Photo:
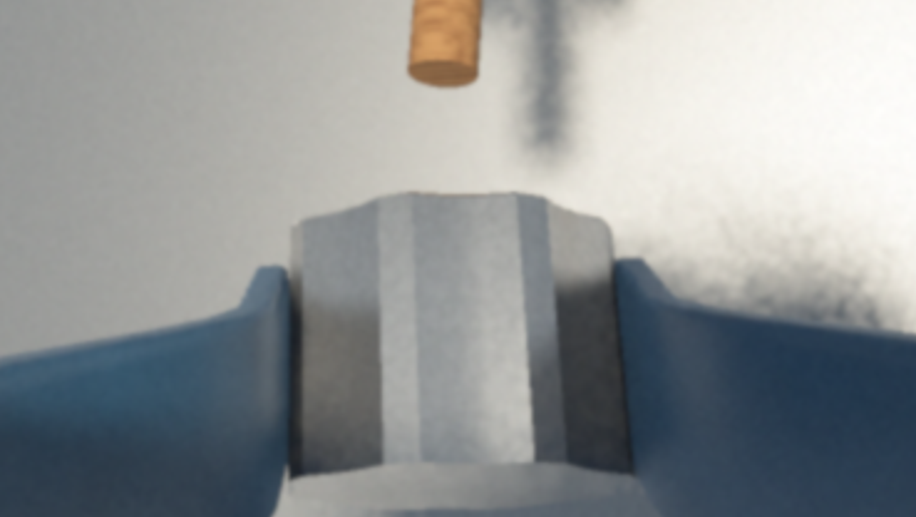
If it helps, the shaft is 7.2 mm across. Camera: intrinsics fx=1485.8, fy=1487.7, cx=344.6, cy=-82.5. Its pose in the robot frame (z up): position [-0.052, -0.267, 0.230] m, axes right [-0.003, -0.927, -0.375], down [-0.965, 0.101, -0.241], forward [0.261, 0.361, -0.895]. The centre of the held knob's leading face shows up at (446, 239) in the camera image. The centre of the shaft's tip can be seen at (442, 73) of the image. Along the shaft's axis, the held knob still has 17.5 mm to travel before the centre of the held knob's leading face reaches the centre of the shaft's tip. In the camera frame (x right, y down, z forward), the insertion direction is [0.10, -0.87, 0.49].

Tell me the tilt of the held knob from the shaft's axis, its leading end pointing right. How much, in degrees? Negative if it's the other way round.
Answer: -6.1
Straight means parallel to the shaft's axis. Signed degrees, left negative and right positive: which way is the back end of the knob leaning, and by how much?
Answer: +6.1°
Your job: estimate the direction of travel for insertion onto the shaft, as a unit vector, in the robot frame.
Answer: [0.96, 0.00, -0.26]
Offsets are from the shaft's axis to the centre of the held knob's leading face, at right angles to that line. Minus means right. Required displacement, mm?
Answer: 1 mm
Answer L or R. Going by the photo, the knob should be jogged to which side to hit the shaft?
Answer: L
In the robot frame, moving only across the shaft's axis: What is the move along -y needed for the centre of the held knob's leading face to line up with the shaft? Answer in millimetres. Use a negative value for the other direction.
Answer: -2
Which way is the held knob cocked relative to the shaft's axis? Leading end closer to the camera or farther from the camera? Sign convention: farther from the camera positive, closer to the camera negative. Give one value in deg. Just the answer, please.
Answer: -1.3
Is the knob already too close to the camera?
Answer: Yes
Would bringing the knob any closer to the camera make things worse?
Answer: Yes
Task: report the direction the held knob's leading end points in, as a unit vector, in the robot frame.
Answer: [0.97, 0.09, -0.21]
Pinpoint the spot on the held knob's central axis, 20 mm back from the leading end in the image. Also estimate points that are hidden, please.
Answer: (456, 465)
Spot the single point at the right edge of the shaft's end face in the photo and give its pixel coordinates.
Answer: (478, 76)
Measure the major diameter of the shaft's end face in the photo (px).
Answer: 72 px
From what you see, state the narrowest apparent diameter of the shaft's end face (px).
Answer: 29 px
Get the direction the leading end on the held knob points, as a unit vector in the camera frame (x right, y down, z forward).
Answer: [-0.01, -0.88, 0.47]
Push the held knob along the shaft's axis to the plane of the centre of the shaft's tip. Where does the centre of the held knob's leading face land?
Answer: (457, 67)
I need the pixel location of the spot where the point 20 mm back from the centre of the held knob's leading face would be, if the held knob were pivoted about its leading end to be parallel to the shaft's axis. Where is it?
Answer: (432, 464)
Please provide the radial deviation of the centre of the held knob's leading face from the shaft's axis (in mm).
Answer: 2 mm
